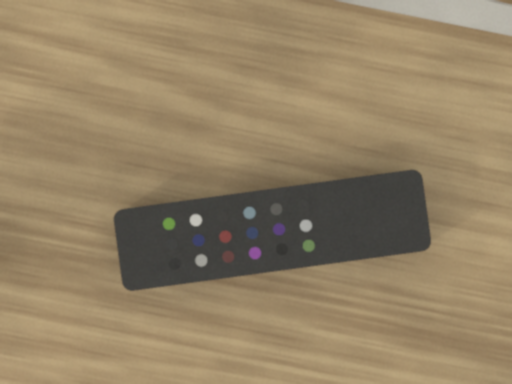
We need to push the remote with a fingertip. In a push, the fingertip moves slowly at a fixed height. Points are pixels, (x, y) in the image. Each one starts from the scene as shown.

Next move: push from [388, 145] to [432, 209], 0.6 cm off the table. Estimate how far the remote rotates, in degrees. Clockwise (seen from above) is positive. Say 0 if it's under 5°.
16

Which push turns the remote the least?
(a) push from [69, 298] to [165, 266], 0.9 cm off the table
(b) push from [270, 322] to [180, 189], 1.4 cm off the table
(a)

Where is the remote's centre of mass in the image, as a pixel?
[272, 229]

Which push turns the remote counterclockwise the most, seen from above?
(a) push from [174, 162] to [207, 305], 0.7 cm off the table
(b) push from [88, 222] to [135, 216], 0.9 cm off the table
(a)

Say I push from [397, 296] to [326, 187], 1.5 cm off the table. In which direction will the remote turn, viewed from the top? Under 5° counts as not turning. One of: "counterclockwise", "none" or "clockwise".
counterclockwise

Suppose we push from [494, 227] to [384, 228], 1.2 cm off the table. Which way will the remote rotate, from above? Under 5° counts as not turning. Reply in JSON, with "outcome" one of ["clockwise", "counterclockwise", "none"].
{"outcome": "none"}
